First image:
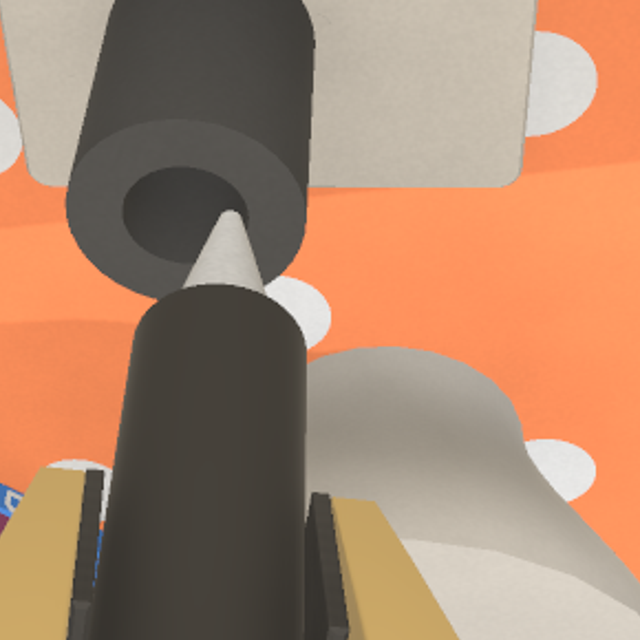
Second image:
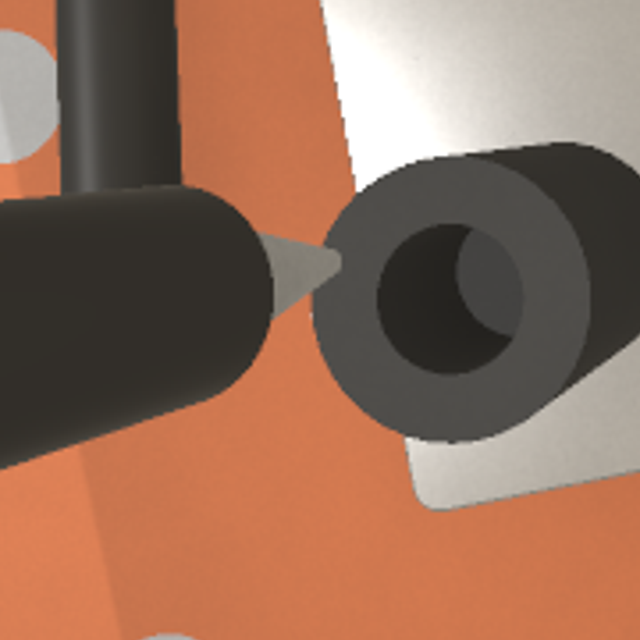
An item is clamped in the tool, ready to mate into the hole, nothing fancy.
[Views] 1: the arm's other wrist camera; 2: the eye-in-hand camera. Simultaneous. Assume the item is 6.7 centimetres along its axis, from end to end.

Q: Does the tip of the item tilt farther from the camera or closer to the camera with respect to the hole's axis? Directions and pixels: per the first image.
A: Farther
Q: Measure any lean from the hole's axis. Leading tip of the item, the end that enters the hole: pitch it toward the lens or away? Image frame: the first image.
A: Toward the lens
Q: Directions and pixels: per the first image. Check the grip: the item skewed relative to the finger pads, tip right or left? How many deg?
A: Right, 2.5 degrees
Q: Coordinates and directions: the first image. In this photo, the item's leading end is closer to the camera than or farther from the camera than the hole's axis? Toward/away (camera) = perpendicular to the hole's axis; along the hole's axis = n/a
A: Closer
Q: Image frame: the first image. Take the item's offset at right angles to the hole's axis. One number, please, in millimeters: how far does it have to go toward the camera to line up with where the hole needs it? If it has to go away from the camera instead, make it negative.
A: -7.1 mm
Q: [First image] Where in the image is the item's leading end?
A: [230, 219]
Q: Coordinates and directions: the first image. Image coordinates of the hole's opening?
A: [185, 216]
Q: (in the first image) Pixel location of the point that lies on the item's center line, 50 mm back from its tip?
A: [196, 625]
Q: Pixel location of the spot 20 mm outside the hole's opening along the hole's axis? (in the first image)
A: [165, 351]
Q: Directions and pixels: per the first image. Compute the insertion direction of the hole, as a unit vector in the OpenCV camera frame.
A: [0.09, -0.64, 0.76]
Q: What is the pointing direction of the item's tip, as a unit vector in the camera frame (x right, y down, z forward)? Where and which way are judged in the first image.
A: [0.07, -0.58, 0.81]
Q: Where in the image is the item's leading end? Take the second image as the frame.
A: [330, 262]
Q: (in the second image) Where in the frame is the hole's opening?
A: [450, 299]
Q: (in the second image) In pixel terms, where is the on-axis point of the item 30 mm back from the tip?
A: [66, 317]
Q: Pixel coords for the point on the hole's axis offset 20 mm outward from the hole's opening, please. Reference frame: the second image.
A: [347, 339]
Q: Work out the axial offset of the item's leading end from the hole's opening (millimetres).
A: 7.9 mm
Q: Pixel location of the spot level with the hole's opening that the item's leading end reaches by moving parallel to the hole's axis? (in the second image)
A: [371, 251]
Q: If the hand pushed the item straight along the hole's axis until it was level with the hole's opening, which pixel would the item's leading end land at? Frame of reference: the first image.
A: [235, 170]
